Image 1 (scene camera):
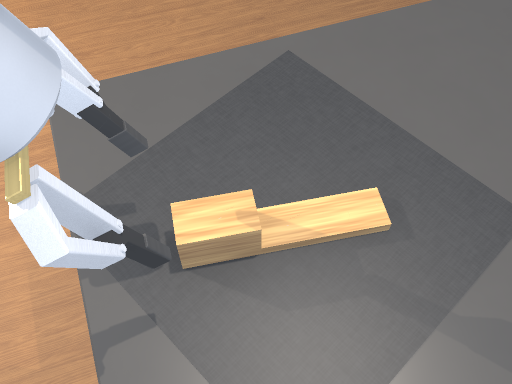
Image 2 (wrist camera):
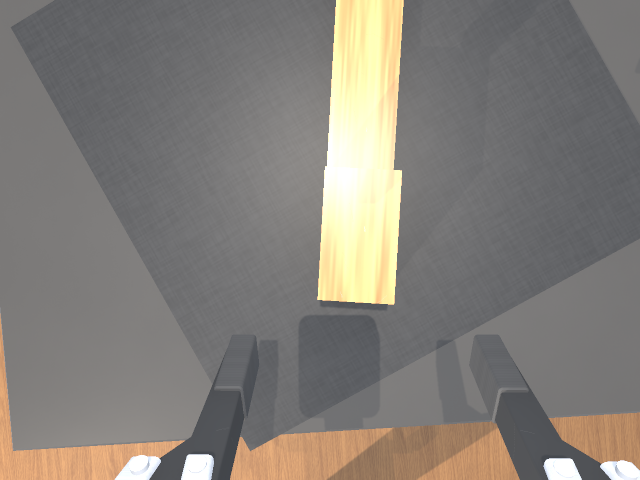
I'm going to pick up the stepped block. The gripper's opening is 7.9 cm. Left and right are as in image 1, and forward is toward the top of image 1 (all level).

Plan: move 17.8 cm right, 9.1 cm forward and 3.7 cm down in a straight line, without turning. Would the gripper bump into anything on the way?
No.
